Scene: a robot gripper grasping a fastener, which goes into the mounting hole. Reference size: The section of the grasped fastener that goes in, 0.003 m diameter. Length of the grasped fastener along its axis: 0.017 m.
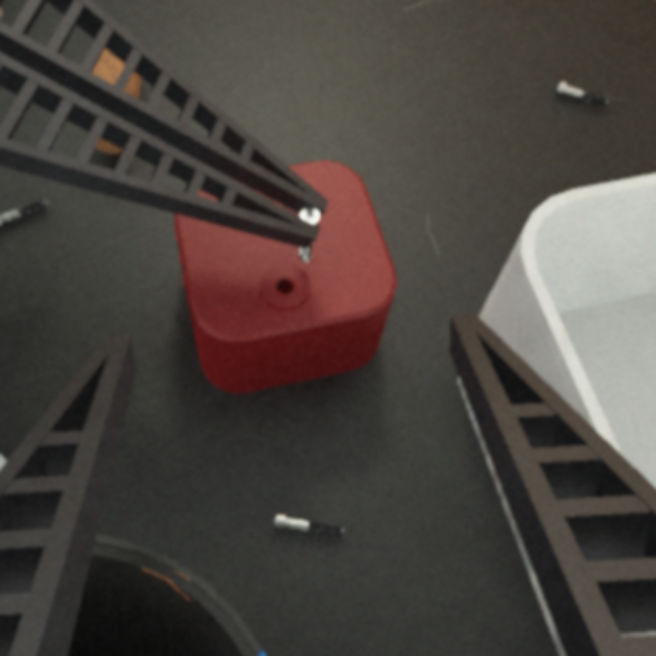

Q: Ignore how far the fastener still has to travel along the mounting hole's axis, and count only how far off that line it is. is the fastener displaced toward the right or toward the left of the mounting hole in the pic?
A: toward the right
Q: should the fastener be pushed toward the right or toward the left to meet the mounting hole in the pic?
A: toward the left
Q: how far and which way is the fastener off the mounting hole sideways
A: 4 mm right
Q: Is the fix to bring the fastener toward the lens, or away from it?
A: Toward the lens, 7 mm.
